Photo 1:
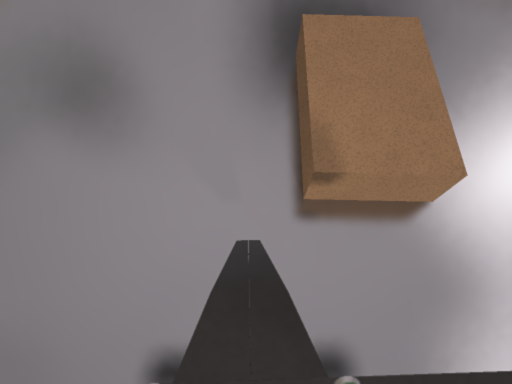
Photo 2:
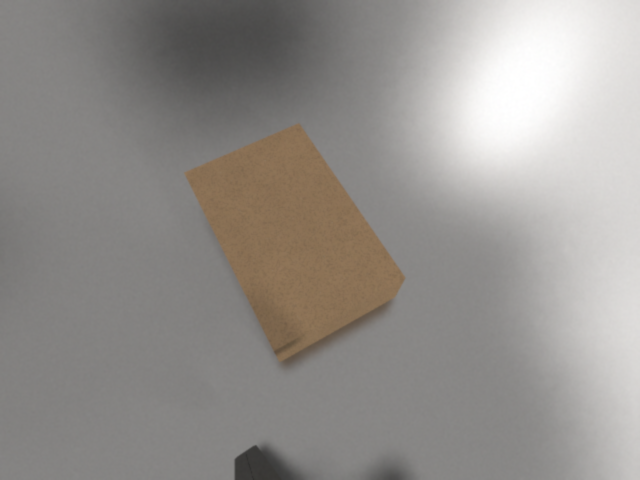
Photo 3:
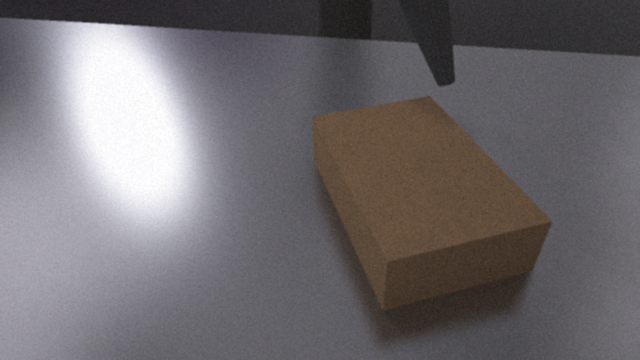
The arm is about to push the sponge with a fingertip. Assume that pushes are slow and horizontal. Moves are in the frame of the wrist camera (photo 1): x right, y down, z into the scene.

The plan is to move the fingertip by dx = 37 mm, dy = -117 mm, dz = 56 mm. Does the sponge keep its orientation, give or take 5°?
No

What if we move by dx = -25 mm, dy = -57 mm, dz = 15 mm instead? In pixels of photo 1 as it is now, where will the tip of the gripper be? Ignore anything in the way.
(197, 119)
